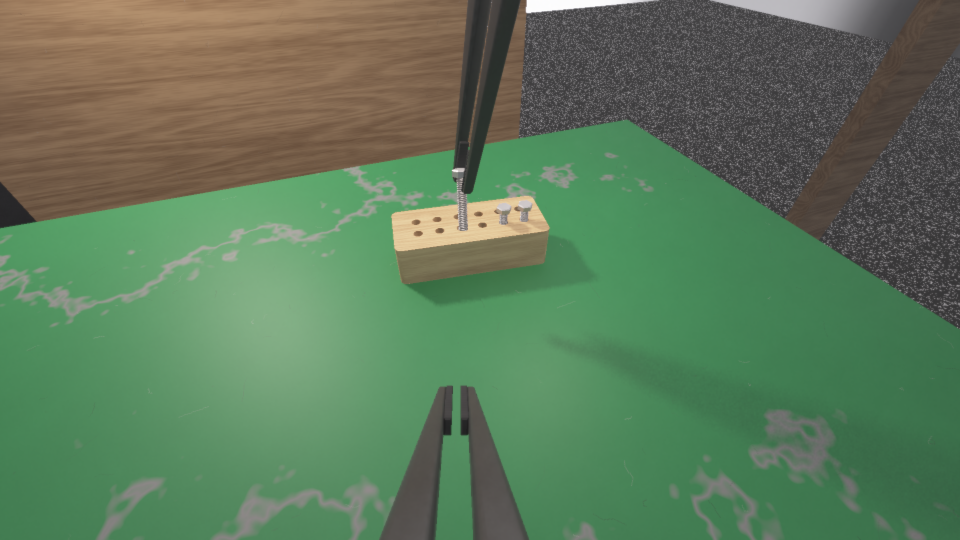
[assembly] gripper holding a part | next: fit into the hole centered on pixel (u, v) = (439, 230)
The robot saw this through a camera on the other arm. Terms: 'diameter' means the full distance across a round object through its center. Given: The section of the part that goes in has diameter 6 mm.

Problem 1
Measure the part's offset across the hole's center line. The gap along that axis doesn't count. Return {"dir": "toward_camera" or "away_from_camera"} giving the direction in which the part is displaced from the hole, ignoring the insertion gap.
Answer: {"dir": "toward_camera"}

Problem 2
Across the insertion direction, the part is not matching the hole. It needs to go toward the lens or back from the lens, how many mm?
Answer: Back from the lens, 33.6 mm.

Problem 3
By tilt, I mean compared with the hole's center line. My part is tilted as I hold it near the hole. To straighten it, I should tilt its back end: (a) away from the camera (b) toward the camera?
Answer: b

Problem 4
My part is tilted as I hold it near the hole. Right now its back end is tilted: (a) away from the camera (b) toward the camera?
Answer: a

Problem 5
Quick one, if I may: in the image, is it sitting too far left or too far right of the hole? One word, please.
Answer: right

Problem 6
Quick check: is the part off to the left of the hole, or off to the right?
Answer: It's off to the right.

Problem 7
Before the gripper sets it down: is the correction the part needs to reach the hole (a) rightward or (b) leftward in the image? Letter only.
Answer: b
